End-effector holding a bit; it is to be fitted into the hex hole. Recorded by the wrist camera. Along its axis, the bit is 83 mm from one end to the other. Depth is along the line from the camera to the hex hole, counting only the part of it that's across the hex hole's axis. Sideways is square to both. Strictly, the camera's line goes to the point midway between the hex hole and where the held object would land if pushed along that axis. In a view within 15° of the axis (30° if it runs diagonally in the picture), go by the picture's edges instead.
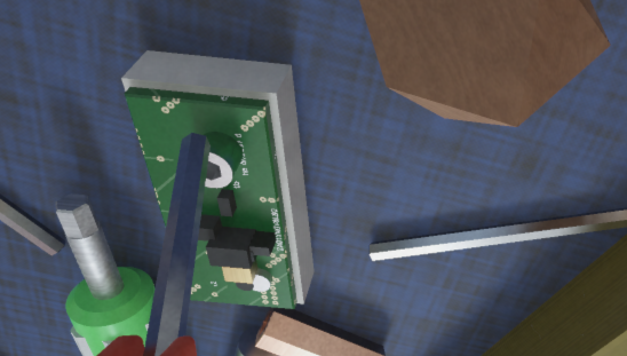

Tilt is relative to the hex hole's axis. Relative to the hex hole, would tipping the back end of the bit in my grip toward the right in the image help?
No

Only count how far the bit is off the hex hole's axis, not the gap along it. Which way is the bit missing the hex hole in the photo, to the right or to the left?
It's missing it to the left.

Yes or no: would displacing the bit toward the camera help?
No

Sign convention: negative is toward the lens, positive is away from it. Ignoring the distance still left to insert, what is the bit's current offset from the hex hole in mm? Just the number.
-9.1

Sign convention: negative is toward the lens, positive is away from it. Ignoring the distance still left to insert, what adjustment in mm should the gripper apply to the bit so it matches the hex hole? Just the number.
9.1

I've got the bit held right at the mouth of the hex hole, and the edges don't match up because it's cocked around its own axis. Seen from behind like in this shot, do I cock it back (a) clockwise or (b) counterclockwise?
a

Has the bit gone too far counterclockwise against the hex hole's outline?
Yes
